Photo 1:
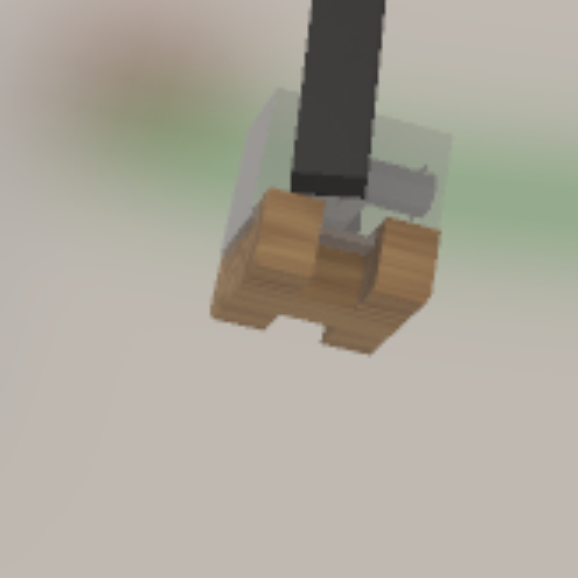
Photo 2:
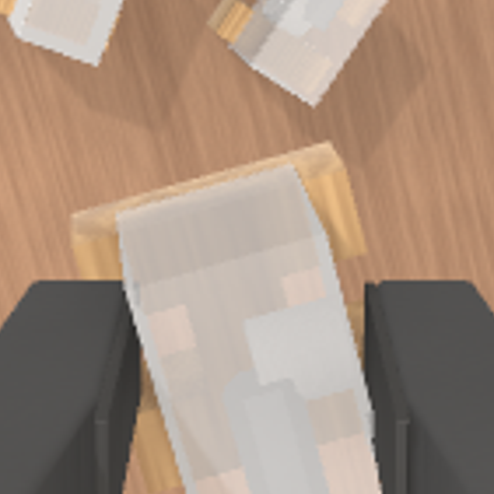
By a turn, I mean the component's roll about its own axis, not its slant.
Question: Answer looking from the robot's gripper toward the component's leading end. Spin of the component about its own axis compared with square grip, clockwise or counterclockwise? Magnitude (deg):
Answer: 15° counterclockwise
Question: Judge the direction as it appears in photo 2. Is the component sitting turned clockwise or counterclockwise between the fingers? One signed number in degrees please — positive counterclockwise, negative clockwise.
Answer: +15
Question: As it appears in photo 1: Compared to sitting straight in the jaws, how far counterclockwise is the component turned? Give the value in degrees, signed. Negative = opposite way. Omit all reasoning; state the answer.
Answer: -15
